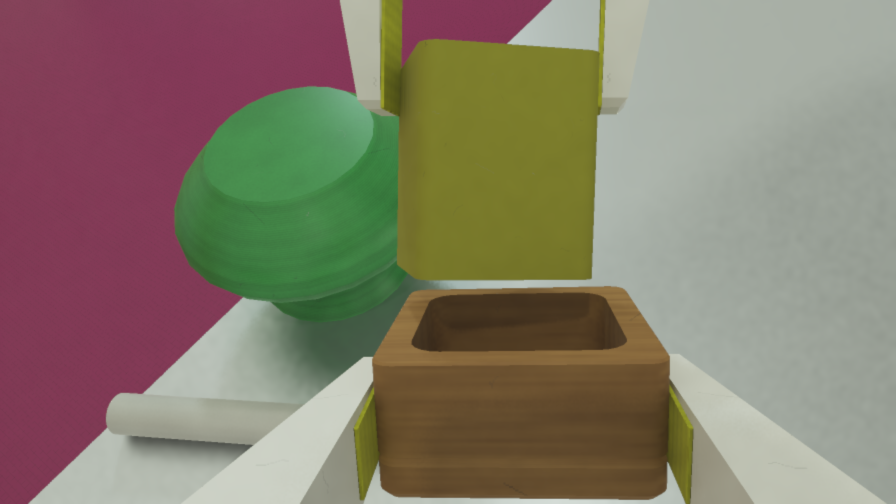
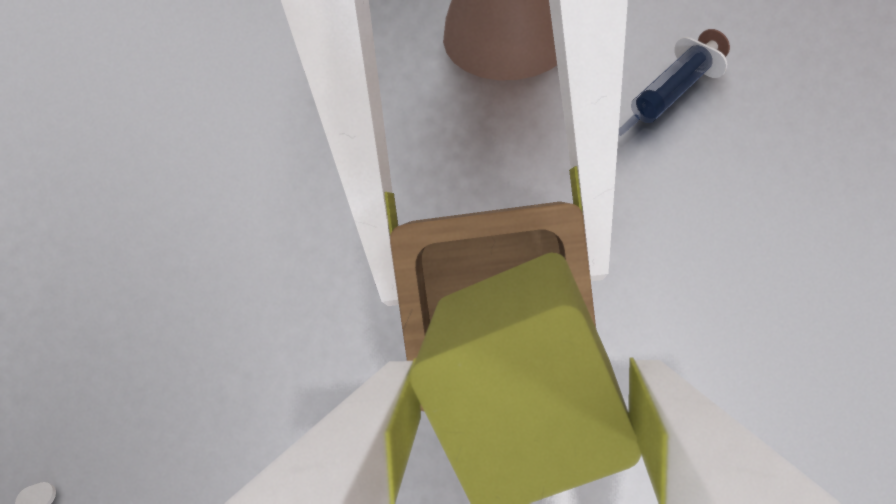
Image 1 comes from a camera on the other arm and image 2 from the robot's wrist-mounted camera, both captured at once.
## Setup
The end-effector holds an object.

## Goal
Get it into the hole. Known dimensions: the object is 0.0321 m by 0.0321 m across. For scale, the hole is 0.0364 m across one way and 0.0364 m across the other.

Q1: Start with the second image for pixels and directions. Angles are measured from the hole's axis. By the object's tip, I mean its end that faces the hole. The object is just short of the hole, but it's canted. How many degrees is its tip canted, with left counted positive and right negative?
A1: -2°
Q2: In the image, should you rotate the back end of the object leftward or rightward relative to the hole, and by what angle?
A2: Rightward, 2°
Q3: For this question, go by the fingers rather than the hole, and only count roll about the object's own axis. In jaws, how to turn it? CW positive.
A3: +22°
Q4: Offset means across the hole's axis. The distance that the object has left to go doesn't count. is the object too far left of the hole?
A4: no
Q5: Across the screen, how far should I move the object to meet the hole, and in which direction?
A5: 6.3 mm to the left
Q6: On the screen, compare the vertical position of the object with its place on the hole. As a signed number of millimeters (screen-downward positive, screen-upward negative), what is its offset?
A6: +4.7 mm
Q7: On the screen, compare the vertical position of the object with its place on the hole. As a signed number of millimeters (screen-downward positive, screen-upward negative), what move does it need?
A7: -4.7 mm
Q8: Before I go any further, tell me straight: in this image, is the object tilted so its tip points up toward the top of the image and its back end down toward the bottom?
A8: Yes
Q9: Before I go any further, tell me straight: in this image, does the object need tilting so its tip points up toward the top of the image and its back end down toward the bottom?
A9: No
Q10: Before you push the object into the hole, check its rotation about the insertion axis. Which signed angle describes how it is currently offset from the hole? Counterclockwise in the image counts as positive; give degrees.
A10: +17°
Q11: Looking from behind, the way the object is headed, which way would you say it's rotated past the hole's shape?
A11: Counterclockwise.
